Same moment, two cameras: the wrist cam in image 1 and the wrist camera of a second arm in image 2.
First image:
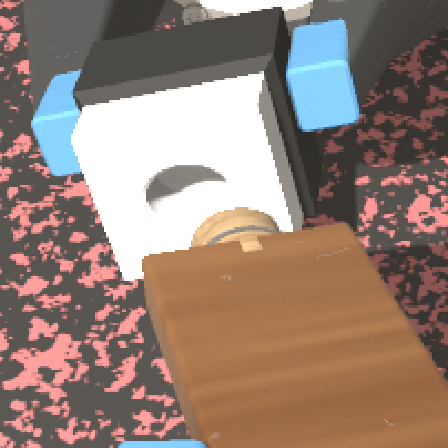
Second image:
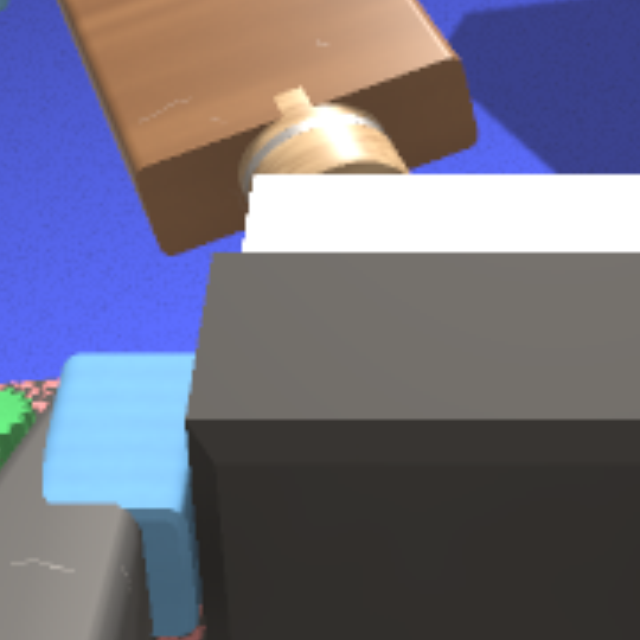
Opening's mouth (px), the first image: (187, 197)
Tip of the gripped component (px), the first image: (234, 236)
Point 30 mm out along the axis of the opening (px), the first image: (154, 333)
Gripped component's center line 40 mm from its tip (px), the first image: (323, 423)
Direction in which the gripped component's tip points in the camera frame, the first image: [-0.29, -0.57, 0.77]
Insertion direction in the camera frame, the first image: [0.04, -0.64, 0.77]
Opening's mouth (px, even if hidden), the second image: (450, 316)
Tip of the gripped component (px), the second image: (342, 213)
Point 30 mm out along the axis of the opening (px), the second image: (452, 85)
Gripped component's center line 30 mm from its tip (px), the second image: (237, 24)
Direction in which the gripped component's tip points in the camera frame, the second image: [0.32, 0.55, -0.77]
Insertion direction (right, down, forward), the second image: [0.00, 0.59, -0.81]
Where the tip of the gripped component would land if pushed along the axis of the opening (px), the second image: (334, 315)
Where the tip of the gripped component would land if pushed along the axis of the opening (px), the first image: (244, 186)

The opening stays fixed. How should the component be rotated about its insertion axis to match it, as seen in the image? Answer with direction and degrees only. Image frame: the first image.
counterclockwise 12 degrees

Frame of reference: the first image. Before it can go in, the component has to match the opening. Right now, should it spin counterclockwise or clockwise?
counterclockwise

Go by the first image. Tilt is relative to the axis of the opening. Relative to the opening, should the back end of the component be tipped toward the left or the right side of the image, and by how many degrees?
Toward the left side, 17 degrees

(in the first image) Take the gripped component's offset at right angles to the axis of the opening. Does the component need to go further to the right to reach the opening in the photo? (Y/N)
N

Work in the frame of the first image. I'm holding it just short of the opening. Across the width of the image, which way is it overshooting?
To the right.

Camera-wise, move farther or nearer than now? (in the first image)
Farther

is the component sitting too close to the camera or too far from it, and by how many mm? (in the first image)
too close to the camera, 3 mm

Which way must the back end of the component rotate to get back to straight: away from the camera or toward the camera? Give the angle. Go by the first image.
Away from the camera, 8°

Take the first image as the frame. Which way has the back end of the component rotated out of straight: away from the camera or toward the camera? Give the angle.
Toward the camera, 8°

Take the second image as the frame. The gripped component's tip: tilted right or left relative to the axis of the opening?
Right
